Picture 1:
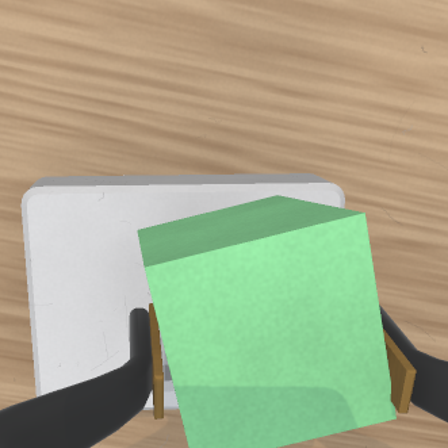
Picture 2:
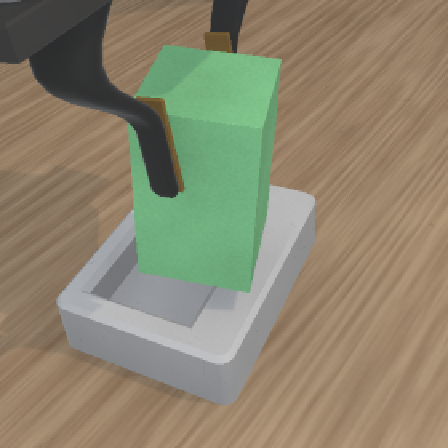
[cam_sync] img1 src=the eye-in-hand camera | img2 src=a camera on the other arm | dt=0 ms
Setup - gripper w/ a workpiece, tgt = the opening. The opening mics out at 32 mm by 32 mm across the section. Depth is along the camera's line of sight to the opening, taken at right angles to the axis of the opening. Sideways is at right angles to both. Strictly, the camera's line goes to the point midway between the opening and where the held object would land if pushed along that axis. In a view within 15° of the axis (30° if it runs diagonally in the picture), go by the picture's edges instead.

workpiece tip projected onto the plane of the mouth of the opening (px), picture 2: (208, 266)

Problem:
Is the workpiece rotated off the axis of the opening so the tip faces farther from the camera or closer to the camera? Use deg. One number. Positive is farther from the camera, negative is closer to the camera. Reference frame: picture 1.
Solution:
5.4
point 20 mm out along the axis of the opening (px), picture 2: (156, 212)
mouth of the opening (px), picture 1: (232, 320)
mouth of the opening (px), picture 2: (164, 265)
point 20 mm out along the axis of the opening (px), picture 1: (247, 352)
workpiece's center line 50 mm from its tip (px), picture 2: (208, 92)

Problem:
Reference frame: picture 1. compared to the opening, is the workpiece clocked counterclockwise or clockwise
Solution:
counterclockwise

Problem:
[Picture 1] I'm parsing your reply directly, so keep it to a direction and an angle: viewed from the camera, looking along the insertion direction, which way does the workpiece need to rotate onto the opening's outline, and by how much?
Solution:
clockwise 12.9°
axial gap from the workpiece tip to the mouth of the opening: 9.5 mm
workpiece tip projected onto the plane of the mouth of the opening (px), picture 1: (216, 270)
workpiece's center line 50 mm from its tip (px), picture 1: (271, 341)

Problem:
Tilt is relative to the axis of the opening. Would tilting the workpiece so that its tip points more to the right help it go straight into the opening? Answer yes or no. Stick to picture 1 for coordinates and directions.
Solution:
yes

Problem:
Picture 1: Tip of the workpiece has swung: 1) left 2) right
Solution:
1
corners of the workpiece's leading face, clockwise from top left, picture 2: (168, 198), (267, 215), (249, 293), (138, 272)

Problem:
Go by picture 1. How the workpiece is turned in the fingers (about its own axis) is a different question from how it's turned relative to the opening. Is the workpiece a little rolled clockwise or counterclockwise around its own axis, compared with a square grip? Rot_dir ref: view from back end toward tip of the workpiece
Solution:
counterclockwise
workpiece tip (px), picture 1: (221, 281)

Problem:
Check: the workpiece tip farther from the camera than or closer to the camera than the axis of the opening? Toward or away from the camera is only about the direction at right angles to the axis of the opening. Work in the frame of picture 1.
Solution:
closer

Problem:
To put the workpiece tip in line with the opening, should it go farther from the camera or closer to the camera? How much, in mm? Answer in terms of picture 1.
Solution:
farther, 12.9 mm
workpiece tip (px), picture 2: (205, 242)
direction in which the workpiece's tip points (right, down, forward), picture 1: [-0.04, -0.26, 0.96]
